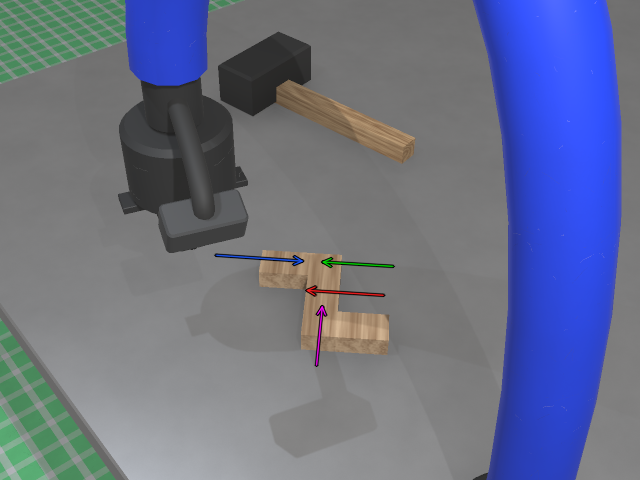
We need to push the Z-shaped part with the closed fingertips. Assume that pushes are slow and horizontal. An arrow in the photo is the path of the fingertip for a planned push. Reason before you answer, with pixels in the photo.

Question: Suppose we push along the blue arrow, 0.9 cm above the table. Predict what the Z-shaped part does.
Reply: Center of mass: [322, 300]
Path: [216, 255] to [302, 261]
Looking along the push, its line passes 4.8 cm left of the center of mass.
Pushing on the left turns it clockwise.
Answer: It slides, and turns clockwise by about 25° (seen from above).
